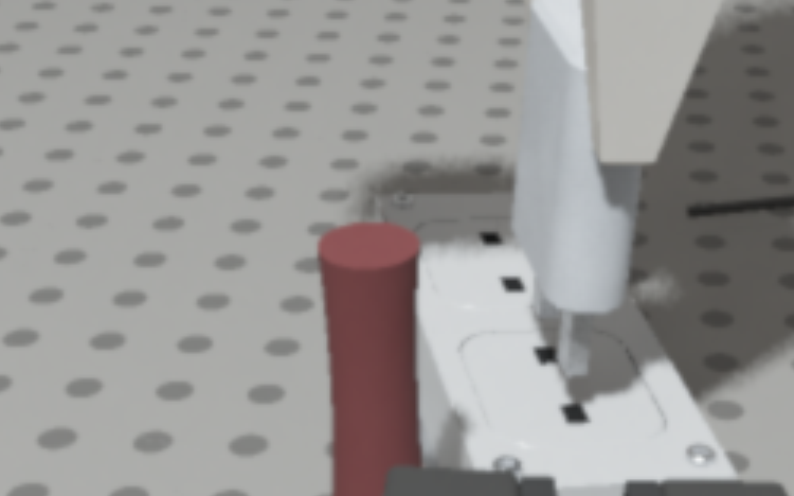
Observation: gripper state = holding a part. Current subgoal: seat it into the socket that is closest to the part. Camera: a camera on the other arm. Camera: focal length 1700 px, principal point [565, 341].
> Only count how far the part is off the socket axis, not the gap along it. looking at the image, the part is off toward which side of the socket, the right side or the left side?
the left side
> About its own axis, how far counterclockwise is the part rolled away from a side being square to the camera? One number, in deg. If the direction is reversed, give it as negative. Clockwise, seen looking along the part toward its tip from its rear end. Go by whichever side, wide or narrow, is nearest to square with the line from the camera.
17
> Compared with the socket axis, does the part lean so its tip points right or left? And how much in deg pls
0°
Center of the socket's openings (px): [560, 384]
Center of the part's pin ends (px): [557, 339]
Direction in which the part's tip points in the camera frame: [-0.10, 0.87, 0.49]
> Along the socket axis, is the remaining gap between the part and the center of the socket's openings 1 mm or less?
No
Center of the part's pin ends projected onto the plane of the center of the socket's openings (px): [553, 380]
